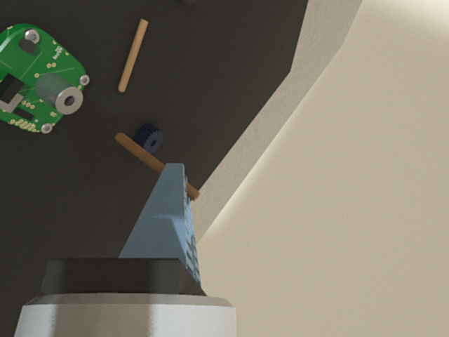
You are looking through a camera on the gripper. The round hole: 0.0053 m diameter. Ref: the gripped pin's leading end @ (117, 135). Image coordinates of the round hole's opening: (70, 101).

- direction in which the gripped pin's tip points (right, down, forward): [-0.79, -0.58, 0.20]
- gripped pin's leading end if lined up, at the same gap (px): (117, 134)
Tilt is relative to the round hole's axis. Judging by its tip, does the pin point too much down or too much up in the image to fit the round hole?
up
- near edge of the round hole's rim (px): (66, 98)
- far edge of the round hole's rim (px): (73, 104)
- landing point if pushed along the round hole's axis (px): (70, 101)
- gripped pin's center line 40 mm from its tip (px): (187, 189)
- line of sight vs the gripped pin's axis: 59°
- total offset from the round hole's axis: 0.1 mm
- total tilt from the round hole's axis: 3°
